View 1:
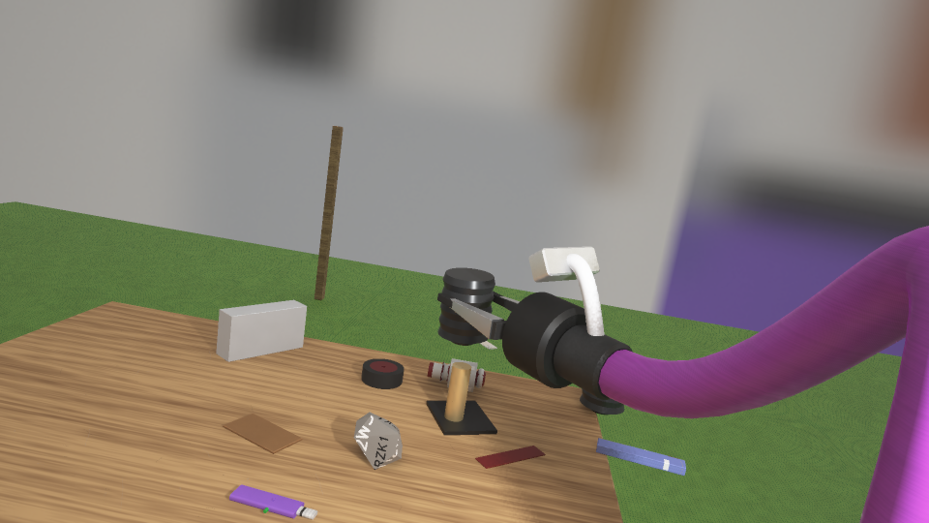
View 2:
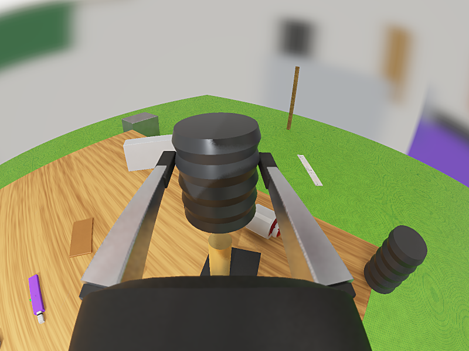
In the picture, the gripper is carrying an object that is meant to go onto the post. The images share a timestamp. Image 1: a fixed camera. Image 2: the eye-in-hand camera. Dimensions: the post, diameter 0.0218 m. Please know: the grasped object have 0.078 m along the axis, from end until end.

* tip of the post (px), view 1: (462, 365)
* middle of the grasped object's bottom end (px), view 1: (462, 340)
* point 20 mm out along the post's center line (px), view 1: (464, 349)
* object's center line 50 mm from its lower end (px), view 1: (467, 298)
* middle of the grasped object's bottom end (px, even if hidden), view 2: (220, 214)
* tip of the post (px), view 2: (220, 240)
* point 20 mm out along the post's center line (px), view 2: (220, 225)
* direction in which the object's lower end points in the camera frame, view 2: [0.00, 0.84, 0.54]
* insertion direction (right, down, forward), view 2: [-0.06, 0.84, 0.54]
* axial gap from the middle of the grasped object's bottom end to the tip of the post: 27.2 mm
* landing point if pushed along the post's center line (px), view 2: (220, 234)
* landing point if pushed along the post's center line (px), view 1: (459, 363)

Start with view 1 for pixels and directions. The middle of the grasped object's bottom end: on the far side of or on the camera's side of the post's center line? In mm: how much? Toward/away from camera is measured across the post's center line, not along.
far side, 5.1 mm

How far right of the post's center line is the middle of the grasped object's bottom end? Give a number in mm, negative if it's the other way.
-3.7

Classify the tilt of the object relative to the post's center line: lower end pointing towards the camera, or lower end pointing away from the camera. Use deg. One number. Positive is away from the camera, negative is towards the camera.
2

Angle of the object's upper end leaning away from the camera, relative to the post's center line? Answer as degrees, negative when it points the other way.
-2

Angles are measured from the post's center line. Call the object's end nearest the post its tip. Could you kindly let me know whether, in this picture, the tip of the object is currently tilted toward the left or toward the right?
The tip is tilted toward the right.

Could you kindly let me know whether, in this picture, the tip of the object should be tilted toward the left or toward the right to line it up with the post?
The tip should be tilted toward the left.
